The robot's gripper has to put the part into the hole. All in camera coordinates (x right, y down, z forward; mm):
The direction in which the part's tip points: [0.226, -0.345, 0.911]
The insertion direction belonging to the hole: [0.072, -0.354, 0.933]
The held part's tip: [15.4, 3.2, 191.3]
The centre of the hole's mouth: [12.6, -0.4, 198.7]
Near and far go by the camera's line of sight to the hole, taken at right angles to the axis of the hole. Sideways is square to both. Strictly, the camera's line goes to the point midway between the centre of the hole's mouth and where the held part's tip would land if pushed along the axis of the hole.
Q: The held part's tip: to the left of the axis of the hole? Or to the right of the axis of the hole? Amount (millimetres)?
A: Right, 3.4 mm

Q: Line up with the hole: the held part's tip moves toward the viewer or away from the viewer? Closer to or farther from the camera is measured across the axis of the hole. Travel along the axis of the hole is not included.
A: Toward

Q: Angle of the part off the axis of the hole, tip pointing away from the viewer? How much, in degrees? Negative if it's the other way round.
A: 0

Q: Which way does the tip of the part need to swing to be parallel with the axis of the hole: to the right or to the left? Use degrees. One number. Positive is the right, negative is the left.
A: -9
